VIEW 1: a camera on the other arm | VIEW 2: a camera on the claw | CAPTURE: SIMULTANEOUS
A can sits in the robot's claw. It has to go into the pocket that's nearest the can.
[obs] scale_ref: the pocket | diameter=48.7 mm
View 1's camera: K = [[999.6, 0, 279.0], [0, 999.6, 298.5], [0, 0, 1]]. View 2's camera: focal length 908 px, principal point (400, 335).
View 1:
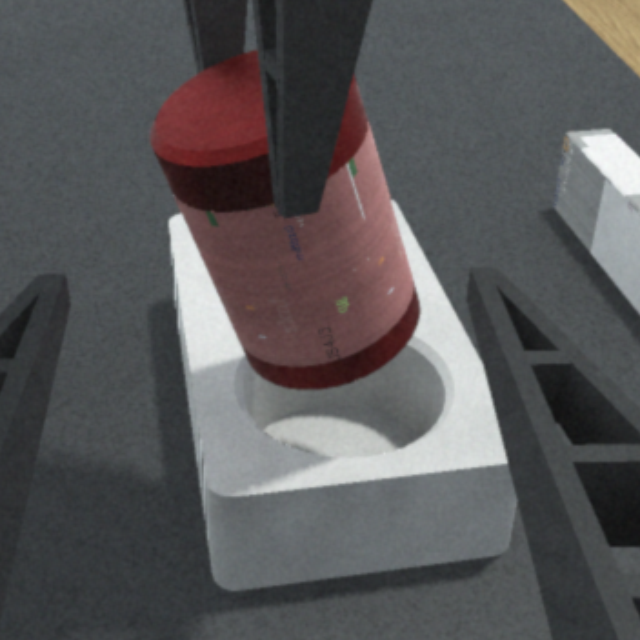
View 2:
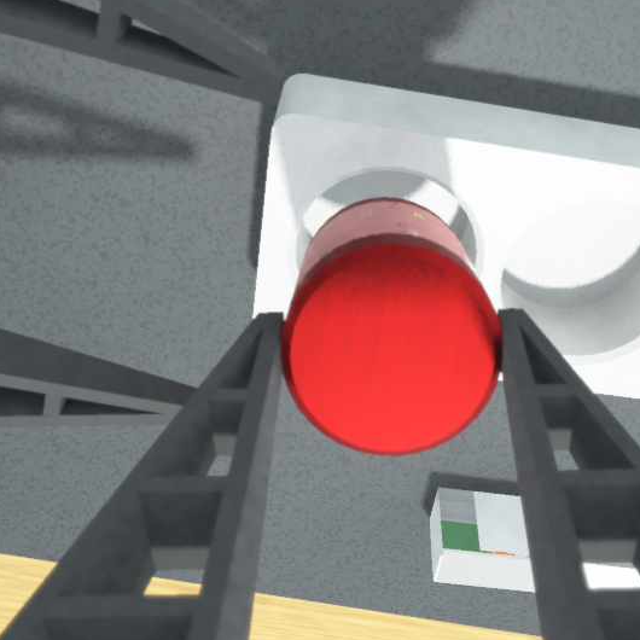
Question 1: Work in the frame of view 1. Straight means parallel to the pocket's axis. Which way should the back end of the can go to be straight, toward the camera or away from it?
Away from the camera, by 6°.
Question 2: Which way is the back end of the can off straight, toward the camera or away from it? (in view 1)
Toward the camera, by 6°.
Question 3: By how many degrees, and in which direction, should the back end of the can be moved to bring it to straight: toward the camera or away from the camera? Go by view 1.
6°, away from the camera
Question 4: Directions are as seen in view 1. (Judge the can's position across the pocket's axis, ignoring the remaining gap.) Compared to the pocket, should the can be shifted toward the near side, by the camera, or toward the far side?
Toward the far side, 1.6 mm.
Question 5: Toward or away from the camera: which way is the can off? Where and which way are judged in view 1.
Toward the camera
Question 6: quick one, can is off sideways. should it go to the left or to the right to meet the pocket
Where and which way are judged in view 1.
to the right
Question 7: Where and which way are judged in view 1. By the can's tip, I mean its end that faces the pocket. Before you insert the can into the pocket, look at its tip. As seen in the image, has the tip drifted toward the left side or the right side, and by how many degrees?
The right side, 17 degrees
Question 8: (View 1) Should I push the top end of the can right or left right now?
Right
